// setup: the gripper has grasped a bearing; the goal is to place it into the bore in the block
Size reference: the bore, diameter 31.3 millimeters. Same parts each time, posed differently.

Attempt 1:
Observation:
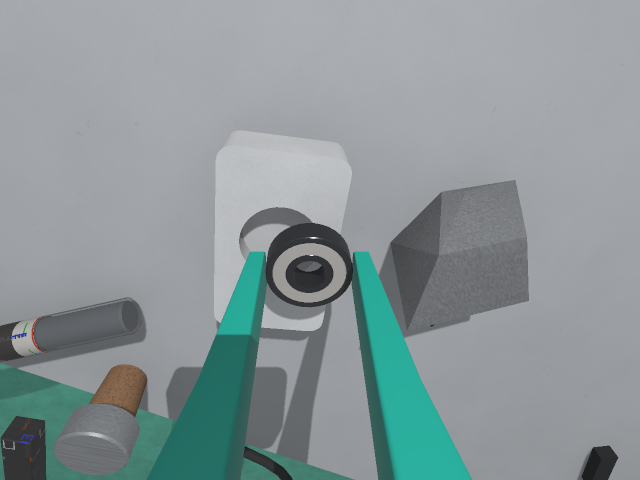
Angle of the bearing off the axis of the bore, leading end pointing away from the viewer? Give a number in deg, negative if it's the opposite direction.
-2
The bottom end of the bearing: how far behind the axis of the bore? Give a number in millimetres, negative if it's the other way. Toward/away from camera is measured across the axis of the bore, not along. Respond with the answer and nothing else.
2.1
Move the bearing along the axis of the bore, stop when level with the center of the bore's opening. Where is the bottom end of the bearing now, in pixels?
(308, 248)

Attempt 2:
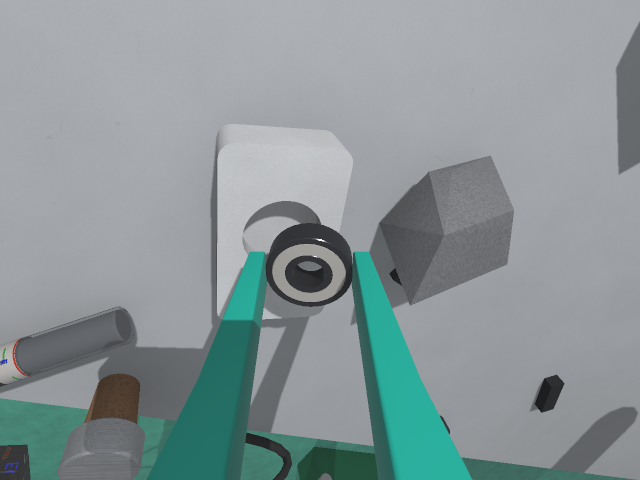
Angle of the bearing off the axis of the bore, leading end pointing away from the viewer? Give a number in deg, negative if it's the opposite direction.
5
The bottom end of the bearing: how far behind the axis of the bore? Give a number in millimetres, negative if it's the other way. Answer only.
5.7
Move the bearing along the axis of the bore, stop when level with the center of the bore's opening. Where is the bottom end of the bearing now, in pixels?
(304, 242)

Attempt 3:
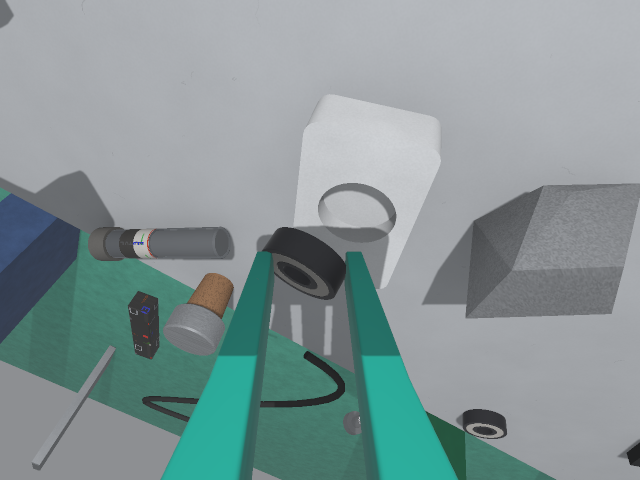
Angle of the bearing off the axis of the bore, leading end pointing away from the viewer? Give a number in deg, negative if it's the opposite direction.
-17
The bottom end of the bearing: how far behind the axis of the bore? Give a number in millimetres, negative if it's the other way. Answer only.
4.2
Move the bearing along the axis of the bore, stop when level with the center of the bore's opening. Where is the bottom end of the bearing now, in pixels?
(323, 213)

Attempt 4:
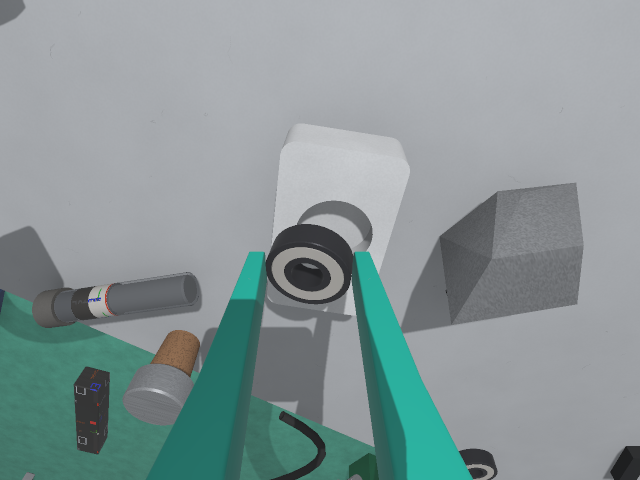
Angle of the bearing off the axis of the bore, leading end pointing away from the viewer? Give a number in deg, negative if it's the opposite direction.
-6
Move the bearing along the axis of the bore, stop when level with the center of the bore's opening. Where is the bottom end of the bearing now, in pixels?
(314, 233)

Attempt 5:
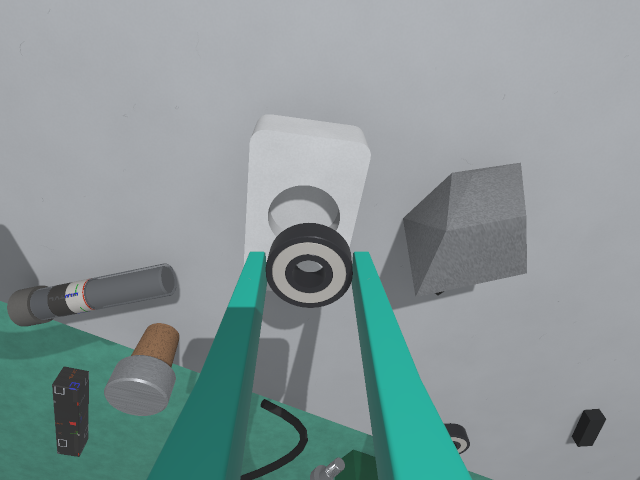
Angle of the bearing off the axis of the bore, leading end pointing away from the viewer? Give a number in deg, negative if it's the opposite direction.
4
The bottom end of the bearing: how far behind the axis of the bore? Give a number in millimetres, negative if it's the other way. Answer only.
1.4
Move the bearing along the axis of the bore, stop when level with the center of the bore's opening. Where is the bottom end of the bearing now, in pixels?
(310, 221)

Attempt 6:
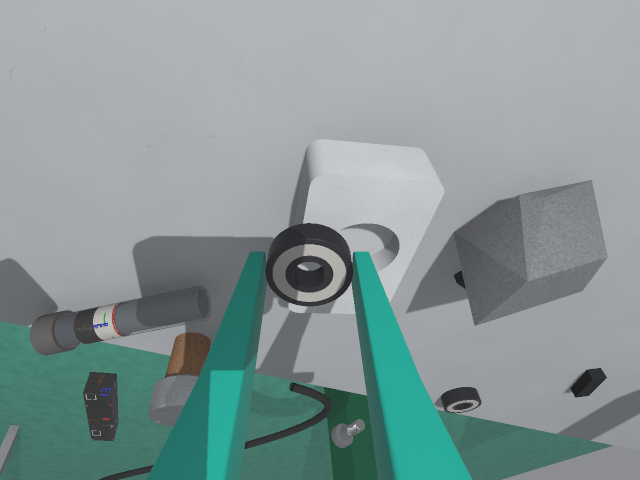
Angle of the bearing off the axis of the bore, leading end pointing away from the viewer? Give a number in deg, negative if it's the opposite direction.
12
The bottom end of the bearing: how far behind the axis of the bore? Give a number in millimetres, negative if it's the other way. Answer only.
-8.2
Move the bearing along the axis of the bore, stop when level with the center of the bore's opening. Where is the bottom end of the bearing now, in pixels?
(308, 246)

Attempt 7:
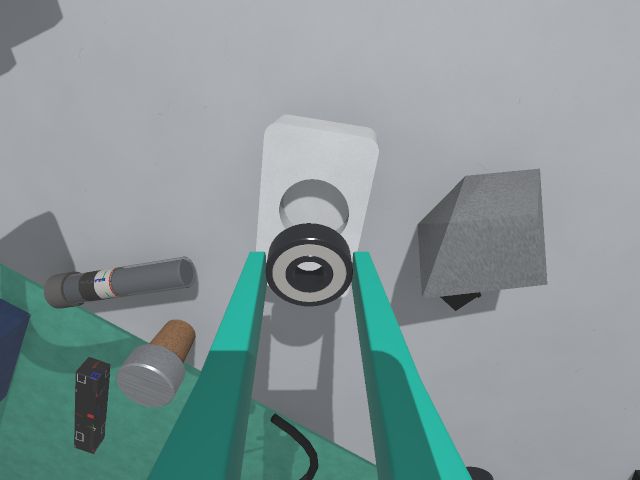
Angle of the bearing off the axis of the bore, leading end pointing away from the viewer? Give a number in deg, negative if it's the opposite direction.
-4
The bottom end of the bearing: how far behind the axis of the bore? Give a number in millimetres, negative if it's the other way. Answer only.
3.6
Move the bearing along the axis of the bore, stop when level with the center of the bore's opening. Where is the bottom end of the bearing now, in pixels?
(319, 222)
